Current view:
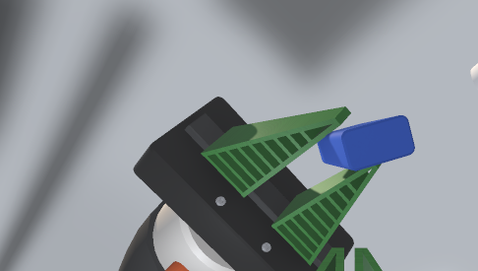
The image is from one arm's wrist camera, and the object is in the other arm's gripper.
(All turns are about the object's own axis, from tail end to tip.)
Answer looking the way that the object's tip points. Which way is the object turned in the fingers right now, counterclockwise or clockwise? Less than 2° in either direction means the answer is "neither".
counterclockwise
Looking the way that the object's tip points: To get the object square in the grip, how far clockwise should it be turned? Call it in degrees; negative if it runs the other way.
26.4
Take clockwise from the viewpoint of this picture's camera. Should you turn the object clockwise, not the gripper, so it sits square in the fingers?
no
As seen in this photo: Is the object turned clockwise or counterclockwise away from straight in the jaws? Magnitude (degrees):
clockwise, 26.4°
